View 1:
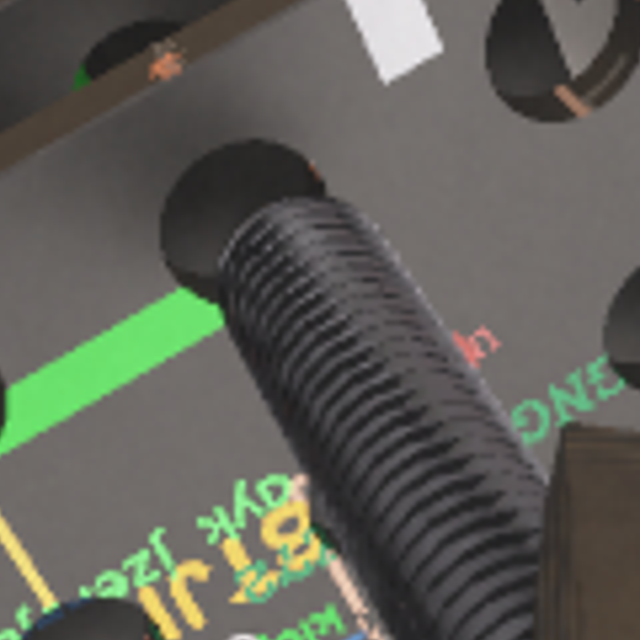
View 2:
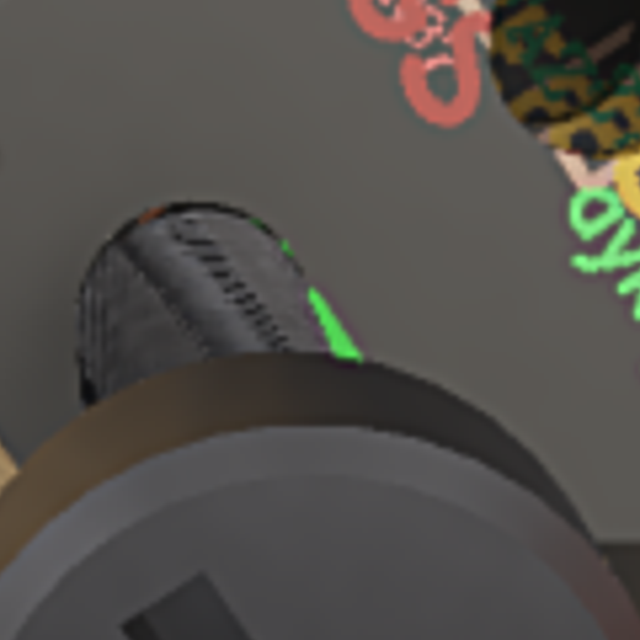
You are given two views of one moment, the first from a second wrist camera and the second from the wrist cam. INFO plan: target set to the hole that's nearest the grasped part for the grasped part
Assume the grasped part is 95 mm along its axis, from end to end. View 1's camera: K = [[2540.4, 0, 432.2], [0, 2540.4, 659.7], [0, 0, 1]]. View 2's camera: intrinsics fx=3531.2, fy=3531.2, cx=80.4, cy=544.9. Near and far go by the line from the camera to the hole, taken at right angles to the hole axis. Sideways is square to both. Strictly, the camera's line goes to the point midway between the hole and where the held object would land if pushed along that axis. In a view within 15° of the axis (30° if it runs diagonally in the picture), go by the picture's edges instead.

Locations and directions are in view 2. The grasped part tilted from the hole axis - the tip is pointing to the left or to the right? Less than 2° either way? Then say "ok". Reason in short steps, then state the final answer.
Tip at [194, 326]
50 mm back along its center line: [239, 518]
If it were straight, that would be at [237, 451]
The difference has a component of 2.1 px to the right
At about 19.21 px/mm, that's 2.1 / 19.21 = 0.1 mm
Its tail end leans asin(0.1 / 50) = 0° that way
Answer: ok
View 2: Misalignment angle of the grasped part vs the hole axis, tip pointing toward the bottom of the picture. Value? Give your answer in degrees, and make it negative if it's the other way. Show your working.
Tip at [194, 326]
50 mm back along its center line: [239, 518]
If it were straight, that would be at [237, 451]
The difference has a component of 67.7 px toward the bottom of the picture
At about 18.94 px/mm, that's 67.7 / 18.94 = 3.6 mm
Its tail end leans asin(3.6 / 50) = 4° that way, so its tip points toward the top of the picture
Answer: -4
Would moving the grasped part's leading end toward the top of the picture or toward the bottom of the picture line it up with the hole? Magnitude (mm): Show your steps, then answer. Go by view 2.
Tip at [194, 326], hole at [193, 318]
Gap along the axis ≈ 11.9 mm
Pushed straight in, it lands at [186, 304]
Its miss has a component of 14.1 px toward the top of the picture
Scale that way ≈ 14.38 px/mm
Offset = 14.1 / 14.38 = 1.0 mm
Answer: 1.0 mm down
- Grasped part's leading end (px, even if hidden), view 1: [299, 275]
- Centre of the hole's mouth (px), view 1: [245, 224]
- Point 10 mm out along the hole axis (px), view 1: [281, 271]
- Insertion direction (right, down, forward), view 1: [-0.37, -0.54, 0.76]
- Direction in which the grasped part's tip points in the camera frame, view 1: [-0.30, -0.54, 0.79]
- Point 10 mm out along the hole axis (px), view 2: [200, 337]
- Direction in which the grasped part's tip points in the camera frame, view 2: [-0.02, -0.26, 0.97]
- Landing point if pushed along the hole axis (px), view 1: [256, 219]
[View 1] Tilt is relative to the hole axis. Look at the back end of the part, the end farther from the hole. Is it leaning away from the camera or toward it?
Toward it
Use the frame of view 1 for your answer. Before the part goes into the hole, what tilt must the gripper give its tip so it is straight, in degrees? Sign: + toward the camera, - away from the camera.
+3°
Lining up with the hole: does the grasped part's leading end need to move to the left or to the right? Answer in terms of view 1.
Left
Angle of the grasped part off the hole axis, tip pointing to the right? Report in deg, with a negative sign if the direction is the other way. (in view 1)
3
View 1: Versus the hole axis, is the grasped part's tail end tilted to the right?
No
